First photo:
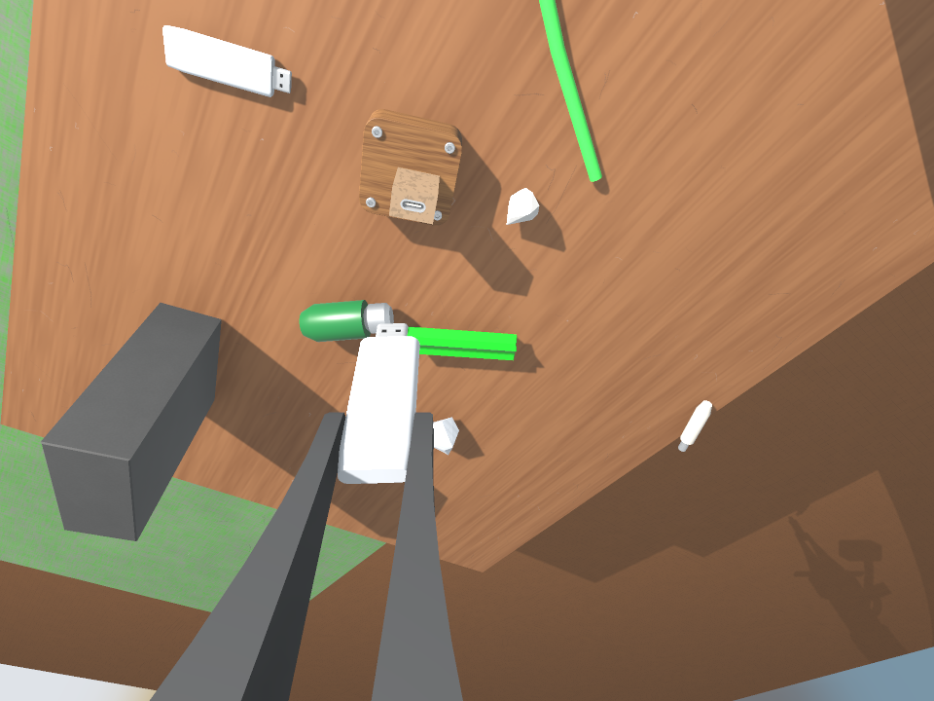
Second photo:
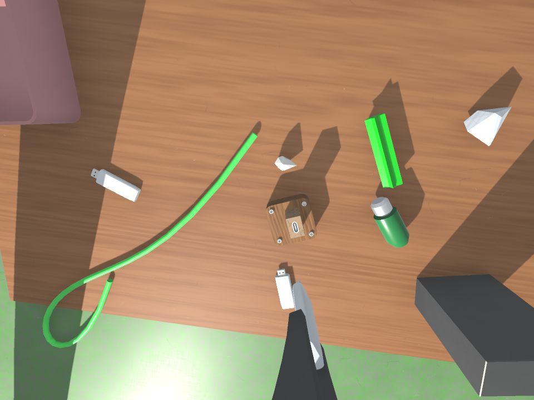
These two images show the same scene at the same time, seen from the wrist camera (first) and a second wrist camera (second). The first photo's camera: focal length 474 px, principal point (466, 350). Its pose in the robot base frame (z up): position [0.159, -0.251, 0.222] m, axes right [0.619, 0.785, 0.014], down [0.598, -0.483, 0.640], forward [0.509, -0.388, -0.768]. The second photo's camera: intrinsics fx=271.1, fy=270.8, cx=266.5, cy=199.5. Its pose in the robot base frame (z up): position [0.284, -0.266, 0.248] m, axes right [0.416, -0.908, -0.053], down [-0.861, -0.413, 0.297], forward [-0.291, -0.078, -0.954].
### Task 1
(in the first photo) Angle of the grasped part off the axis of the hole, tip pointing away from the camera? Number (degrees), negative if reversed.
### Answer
-2

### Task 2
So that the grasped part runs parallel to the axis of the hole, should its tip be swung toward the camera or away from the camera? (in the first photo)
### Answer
Away

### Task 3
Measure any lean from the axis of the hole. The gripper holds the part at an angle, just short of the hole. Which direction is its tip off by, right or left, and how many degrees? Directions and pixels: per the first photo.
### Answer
Left, 2 degrees

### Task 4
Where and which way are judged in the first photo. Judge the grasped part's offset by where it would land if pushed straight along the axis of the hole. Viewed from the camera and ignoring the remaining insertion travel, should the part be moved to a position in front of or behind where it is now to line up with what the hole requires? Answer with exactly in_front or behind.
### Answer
behind

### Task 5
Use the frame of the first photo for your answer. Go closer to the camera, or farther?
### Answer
Farther.

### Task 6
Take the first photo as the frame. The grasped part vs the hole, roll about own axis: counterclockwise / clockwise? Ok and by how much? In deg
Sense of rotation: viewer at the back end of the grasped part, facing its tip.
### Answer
Counterclockwise, 12°
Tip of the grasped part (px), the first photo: (392, 326)
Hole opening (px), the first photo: (413, 205)
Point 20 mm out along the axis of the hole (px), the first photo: (409, 227)
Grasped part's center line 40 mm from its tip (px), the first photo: (377, 448)
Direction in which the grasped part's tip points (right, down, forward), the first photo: [-0.03, -0.67, 0.74]
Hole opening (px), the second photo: (295, 227)
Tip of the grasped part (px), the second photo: (300, 286)
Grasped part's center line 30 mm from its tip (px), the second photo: (307, 324)
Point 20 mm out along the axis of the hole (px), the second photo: (296, 237)
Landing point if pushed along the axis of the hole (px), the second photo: (294, 227)
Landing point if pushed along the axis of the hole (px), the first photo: (414, 203)
